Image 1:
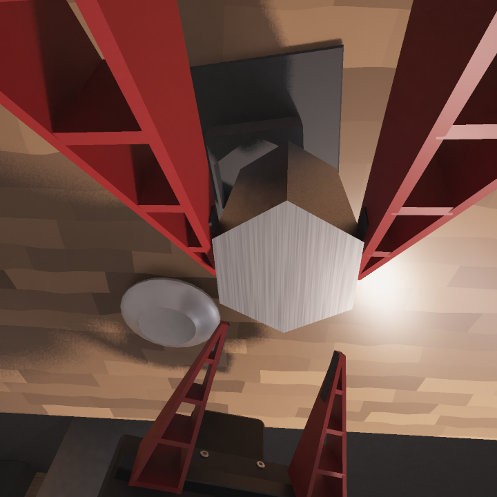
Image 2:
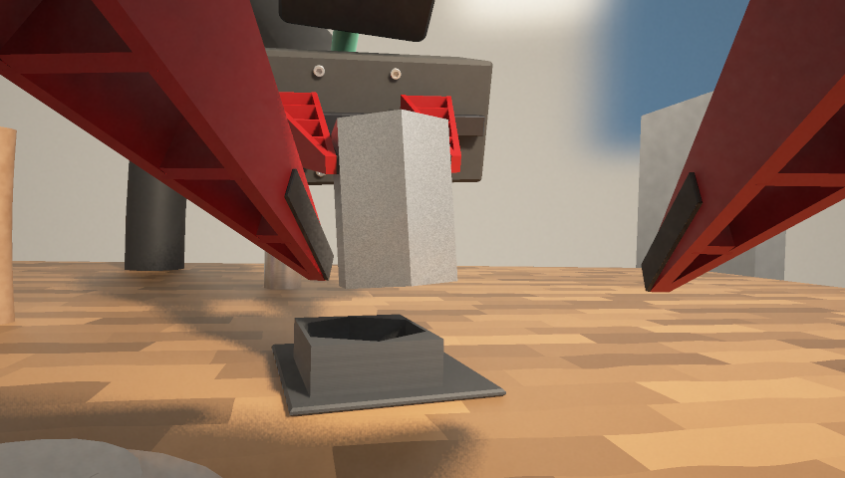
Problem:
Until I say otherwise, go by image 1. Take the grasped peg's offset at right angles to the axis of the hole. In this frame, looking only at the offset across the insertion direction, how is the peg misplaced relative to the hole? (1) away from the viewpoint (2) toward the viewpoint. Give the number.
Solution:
2

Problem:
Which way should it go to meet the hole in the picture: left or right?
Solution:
Left

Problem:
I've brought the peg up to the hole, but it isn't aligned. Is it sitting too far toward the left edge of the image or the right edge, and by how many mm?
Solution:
The right edge, 11.2 mm

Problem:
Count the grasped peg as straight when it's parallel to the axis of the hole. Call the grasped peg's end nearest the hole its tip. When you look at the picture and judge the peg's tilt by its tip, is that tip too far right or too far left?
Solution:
The tip is too far right.

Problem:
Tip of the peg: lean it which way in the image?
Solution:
Left

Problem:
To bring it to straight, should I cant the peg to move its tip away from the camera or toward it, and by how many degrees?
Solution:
Tip toward the camera, 4°

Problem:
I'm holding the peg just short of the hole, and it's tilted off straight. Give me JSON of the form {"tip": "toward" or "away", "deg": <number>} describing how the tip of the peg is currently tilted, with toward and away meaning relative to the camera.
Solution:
{"tip": "away", "deg": 4}

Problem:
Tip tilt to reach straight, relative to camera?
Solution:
4° toward the camera.

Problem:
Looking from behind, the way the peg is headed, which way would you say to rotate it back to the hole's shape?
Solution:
Counterclockwise.
